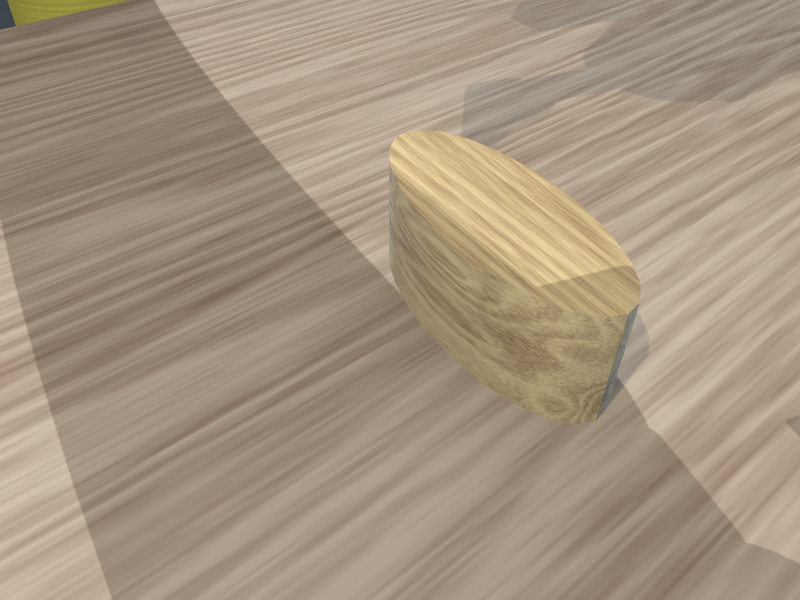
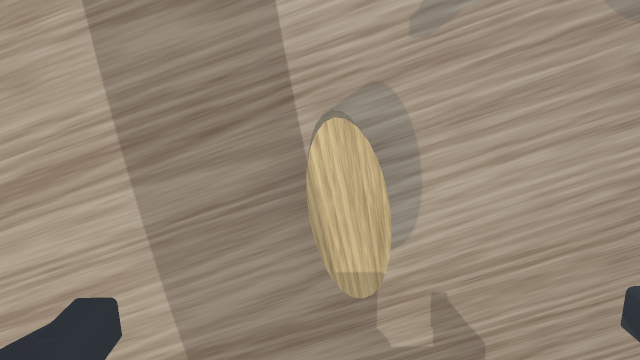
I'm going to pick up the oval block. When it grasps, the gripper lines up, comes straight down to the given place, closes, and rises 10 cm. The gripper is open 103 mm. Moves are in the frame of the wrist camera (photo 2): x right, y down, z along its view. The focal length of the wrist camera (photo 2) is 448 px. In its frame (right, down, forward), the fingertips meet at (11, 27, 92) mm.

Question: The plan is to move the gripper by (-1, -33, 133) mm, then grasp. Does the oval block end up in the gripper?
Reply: Yes.
